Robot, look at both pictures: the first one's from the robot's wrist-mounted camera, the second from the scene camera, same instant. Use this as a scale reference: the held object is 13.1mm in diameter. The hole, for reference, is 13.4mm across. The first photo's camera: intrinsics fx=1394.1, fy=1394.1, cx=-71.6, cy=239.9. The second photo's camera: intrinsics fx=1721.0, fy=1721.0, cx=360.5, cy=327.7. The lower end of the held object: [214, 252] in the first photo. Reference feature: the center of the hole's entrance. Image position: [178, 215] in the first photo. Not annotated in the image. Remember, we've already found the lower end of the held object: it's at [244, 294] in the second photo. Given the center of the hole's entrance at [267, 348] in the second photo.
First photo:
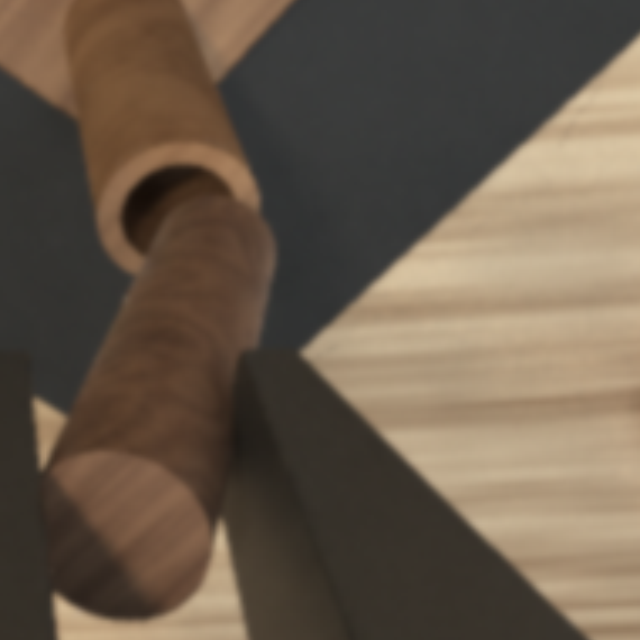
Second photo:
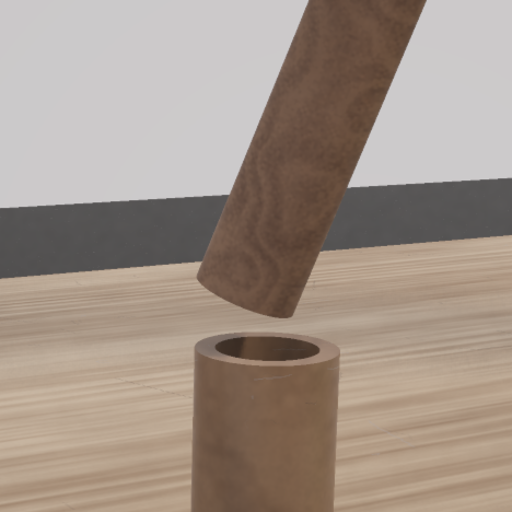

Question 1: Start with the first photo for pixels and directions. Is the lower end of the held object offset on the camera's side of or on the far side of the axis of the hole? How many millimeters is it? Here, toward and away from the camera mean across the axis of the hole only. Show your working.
The first photo: leading end at [214, 252], hole at [178, 215]
The second photo: leading end at [244, 294], hole at [267, 348]
Let g be the gap along the axis, d the offset away from the first photo's camera, and s the offset to the right in the first photo
s ≈ 2.6 mm
In the first photo it looks 5.0 mm out along the axis: 0.51 g + 0.86 d - 0.01 s = 5.0
In the second photo it looks 6.6 mm out along the axis: 0.97 g + 0.16 d - 0.17 s = 6.6
Solving: g = 7.0 mm, d = 1.7 mm
So: 1.7 mm to the far side
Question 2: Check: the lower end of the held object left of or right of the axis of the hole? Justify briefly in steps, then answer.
Leading end at [214, 252], hole at [178, 215]
Gap along the axis ≈ 7.0 mm
Pushed straight in, it lands at [204, 220]
Its miss has a component of 23.3 px right
Scale that way ≈ 8.86 px/mm
Offset = 23.3 / 8.86 = 2.6 mm
So: right
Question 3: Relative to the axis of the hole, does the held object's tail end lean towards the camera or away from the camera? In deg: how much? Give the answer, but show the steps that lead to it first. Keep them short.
Leading end at [214, 252]
50 mm back along its center line: [146, 448]
If it were straight, that would be at [318, 576]
The difference has a component of 139.4 px towards the camera
At about 9.59 px/mm, that's 139.4 / 9.59 = 14.5 mm
Its tail end leans asin(14.5 / 50) = 17° that way, so its leading end points away from the camera
So: 17° towards
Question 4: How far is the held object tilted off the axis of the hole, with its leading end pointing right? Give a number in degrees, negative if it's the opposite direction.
11
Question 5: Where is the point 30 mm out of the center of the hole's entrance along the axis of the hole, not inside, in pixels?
[223, 369]
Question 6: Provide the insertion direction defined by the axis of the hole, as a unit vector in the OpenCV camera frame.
[0.01, -0.51, 0.86]
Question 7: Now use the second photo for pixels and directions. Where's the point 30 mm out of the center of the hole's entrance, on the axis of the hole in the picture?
[275, 111]
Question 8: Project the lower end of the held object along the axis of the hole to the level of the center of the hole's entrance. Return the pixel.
[243, 349]
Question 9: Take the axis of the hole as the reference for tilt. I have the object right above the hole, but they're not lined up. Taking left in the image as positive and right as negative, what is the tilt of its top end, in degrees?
-20°
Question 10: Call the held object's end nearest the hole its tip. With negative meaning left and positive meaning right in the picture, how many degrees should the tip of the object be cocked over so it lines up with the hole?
20°
